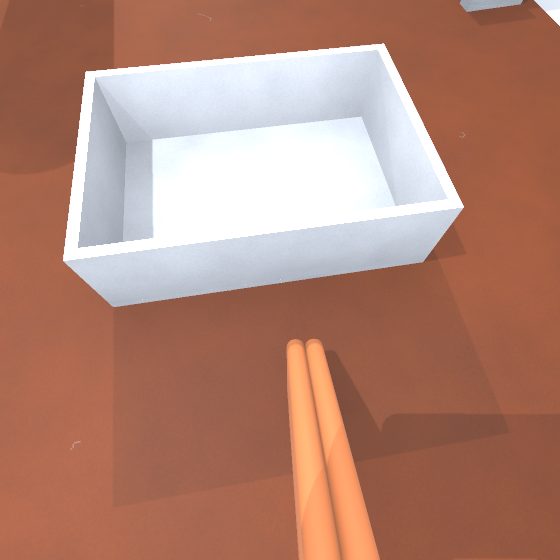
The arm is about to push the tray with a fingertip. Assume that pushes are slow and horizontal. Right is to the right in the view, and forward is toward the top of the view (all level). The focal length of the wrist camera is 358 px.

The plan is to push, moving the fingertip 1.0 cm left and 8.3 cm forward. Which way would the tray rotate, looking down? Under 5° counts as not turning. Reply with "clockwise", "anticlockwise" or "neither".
anticlockwise

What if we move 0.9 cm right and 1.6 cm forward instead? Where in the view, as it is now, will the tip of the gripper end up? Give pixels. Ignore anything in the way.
(328, 322)
